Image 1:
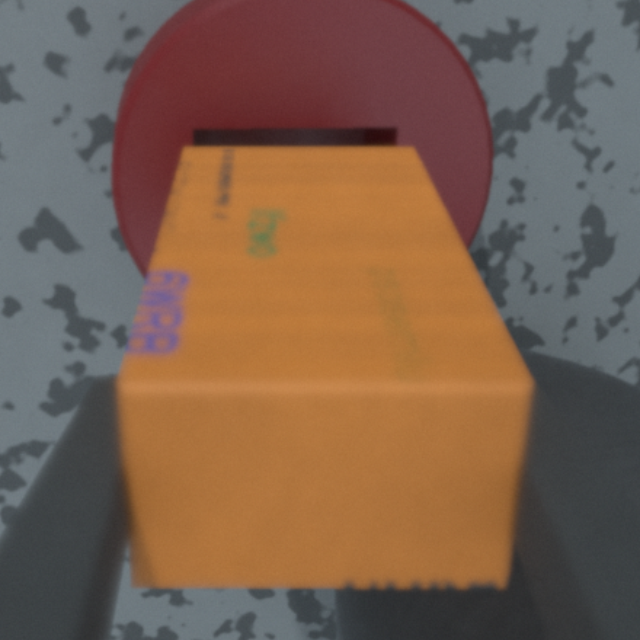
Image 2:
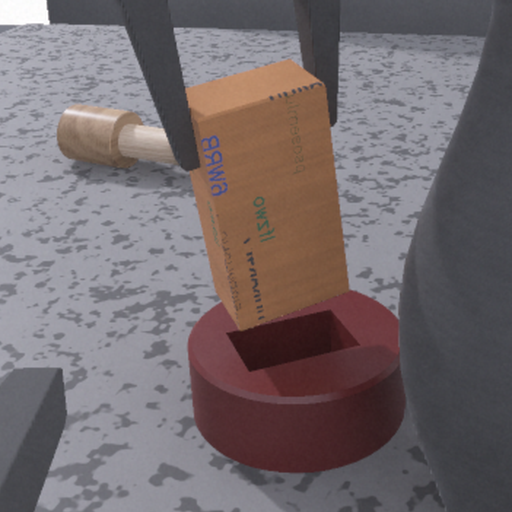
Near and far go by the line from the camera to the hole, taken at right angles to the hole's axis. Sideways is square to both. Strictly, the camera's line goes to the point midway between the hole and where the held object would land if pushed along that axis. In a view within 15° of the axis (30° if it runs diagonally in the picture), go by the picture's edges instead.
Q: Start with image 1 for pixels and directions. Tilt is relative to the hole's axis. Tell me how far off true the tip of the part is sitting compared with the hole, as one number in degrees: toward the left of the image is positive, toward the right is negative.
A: -9°

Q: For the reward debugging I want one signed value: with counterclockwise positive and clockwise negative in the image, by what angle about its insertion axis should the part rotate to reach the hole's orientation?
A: -2°

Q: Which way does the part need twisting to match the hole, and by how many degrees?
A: Clockwise, 2°

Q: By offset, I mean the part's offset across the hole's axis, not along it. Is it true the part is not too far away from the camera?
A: Yes

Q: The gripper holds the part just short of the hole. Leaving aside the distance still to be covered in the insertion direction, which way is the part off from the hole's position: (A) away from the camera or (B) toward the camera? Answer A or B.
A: B

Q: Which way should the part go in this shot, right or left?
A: It should go right.
